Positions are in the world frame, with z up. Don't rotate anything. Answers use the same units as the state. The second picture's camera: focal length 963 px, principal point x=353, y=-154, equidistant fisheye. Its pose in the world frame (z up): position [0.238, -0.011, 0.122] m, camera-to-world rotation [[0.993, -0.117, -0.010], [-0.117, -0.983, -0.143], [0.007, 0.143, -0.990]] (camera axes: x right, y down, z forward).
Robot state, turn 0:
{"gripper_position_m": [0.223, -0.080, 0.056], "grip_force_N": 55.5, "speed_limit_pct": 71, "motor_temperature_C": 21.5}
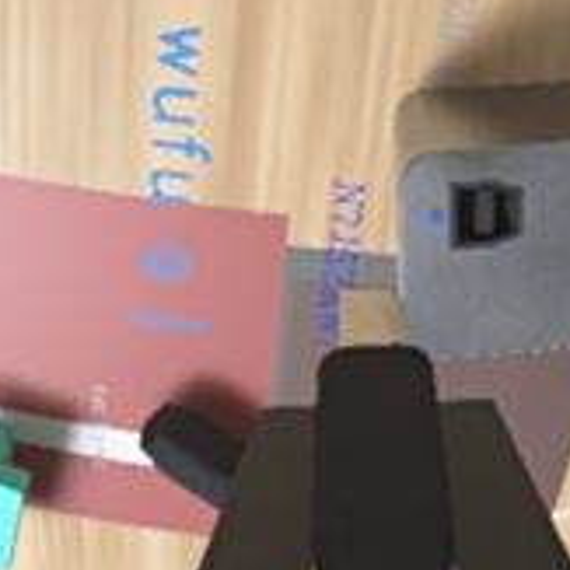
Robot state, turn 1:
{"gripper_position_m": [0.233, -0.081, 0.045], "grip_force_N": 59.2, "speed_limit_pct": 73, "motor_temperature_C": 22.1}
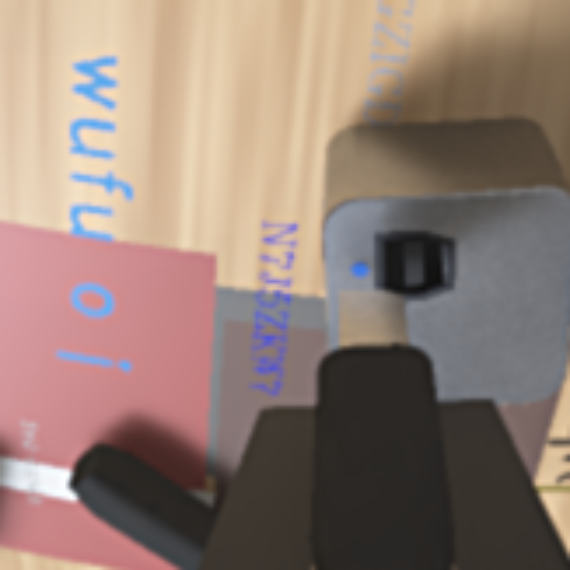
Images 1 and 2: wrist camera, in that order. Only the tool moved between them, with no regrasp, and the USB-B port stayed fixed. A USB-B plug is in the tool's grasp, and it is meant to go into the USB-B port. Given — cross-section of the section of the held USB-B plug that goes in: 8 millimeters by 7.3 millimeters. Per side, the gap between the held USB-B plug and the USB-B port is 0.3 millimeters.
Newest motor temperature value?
22.1 C
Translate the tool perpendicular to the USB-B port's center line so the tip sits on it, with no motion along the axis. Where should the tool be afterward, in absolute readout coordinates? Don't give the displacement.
[0.238, -0.080, 0.045]
